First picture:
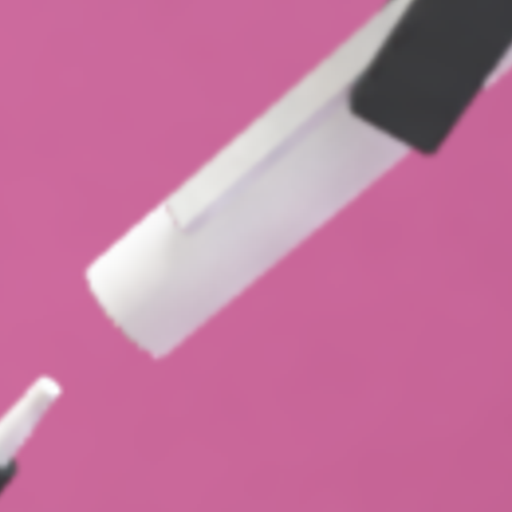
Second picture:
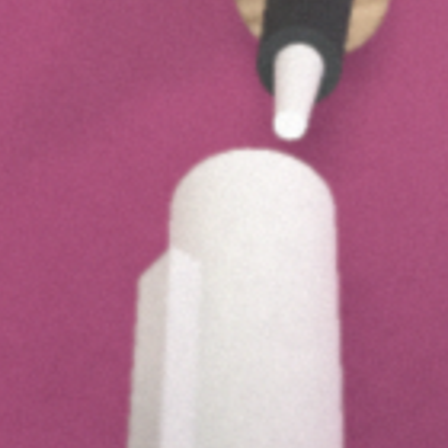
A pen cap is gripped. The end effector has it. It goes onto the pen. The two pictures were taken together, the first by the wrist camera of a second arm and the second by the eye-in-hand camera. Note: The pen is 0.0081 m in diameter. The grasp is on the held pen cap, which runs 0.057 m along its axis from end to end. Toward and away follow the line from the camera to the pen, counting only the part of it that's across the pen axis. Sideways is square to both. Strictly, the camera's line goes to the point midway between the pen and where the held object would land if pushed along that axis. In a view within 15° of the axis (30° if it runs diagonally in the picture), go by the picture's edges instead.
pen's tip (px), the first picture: [49, 386]
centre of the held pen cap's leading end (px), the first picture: [125, 313]
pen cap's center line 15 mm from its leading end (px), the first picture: [237, 217]
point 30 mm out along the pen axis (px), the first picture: [229, 173]
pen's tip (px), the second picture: [289, 124]
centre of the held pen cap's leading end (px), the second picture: [253, 212]
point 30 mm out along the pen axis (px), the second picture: [258, 326]
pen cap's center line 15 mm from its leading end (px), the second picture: [251, 347]
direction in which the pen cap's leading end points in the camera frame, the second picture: [-0.04, -0.71, 0.70]
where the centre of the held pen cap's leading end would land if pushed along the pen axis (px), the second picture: [266, 135]
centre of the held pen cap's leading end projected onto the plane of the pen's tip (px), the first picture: [53, 398]
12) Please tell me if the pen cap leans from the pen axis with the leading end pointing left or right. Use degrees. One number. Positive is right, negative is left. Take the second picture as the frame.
-6
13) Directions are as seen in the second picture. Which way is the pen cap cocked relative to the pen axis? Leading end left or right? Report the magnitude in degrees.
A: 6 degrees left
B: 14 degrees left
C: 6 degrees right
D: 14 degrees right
A
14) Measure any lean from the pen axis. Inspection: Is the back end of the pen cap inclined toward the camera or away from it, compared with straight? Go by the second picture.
The back end is inclined 9° away from the camera.
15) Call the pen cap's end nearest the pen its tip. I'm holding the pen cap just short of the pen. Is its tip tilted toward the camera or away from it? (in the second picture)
Toward the camera.
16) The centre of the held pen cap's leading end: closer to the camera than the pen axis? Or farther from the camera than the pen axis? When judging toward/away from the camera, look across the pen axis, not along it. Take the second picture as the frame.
farther
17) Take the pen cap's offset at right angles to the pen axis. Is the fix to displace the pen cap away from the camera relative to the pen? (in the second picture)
No
